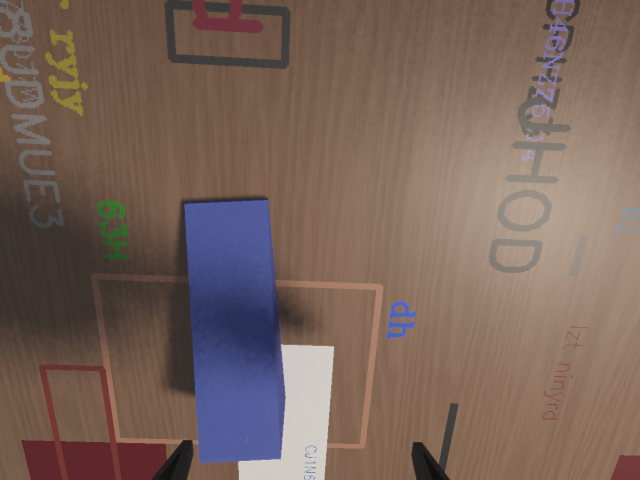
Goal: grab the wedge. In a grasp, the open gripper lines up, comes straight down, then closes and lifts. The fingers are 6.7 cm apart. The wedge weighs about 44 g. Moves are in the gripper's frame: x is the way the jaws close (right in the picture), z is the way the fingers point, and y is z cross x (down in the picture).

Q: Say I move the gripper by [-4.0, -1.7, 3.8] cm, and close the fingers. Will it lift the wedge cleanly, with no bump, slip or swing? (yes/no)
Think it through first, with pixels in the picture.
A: Open fingertips: [107, 328] and [289, 331]
Their height above the table: 1.4 cm
Way in: clear.
The fingers overlap it by 0.6 cm from their tips.
Width at the pads: 3.1 cm
Once gripped, the pads press on it about 10° from head-on.
Weight: about 44 g
Center of mass: [239, 351], 1.1 cm horizontally from the middle of where it's gripped
The pads can hold that.
Answer: yes
